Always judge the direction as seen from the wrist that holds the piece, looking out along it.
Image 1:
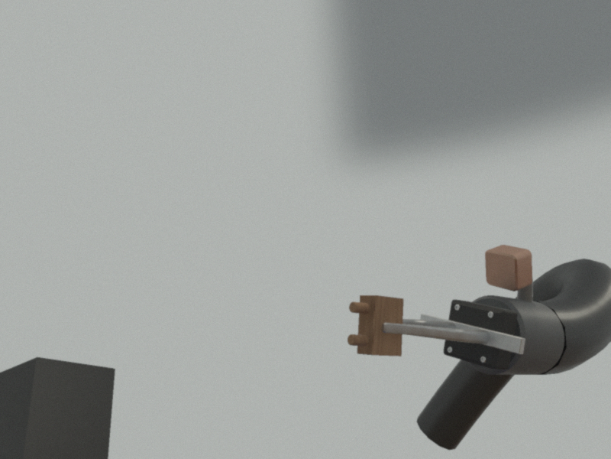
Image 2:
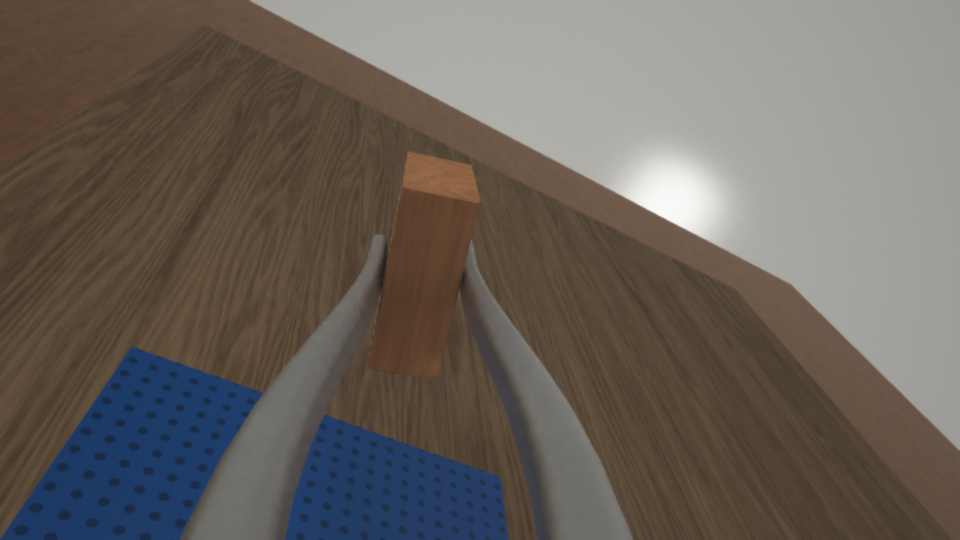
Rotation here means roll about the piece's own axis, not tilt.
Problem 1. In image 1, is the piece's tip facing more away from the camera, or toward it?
Toward
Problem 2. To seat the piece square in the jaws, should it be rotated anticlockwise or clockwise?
Anticlockwise
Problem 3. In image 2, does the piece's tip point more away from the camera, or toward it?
Away
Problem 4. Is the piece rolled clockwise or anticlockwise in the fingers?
Clockwise
